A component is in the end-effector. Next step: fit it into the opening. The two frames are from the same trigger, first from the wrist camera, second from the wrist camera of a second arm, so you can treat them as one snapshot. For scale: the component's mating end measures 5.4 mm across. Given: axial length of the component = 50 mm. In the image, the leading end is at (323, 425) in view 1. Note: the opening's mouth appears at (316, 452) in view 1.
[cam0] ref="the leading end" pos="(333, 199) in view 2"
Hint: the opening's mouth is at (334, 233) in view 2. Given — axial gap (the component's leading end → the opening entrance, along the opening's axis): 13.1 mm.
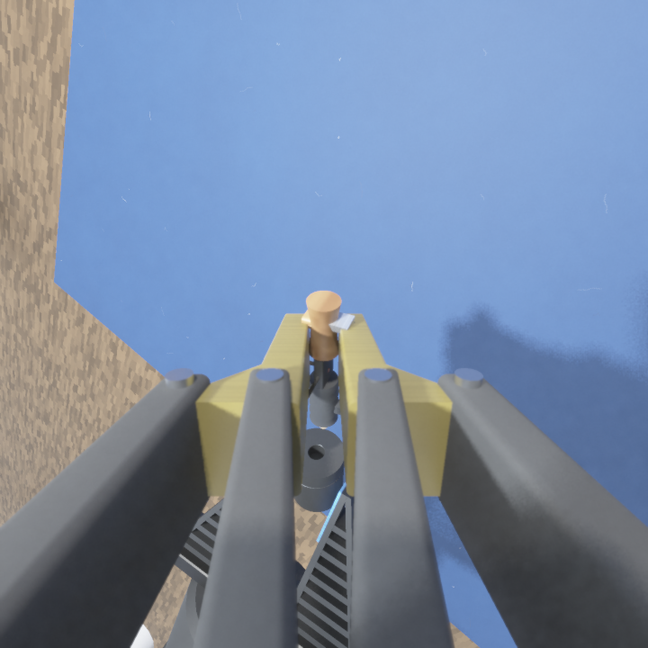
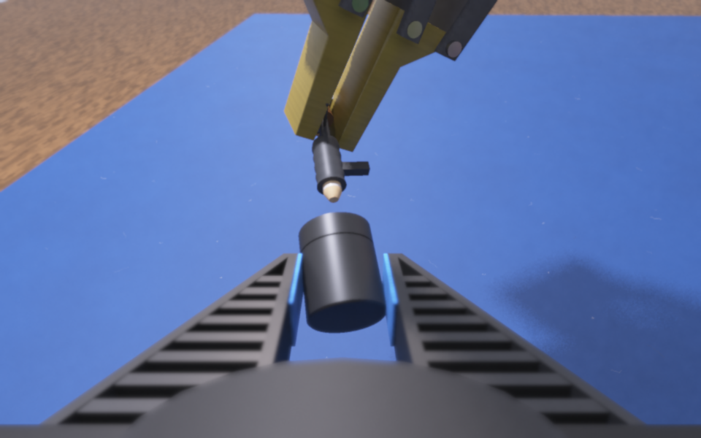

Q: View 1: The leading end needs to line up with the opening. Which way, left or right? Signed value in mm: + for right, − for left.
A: -2.5
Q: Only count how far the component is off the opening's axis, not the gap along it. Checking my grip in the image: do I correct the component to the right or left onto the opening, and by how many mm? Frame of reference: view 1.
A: Left, 2.5 mm
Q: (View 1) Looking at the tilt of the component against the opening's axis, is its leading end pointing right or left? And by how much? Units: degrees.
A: 0°
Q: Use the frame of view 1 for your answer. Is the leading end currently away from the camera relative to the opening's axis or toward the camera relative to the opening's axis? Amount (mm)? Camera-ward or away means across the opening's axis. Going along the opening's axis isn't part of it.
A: away, 1.5 mm
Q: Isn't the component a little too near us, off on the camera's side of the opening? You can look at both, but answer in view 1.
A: No
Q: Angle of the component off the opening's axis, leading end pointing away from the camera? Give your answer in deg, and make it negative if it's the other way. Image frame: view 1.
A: 0
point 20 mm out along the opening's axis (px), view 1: (315, 415)
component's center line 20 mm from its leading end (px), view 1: (323, 383)
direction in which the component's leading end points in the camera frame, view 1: [0.00, 0.77, 0.64]
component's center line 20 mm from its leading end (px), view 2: (325, 149)
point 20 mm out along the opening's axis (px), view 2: (325, 176)
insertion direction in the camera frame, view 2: [0.14, 0.82, -0.56]
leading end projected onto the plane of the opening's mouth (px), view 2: (340, 237)
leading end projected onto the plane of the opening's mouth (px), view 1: (323, 448)
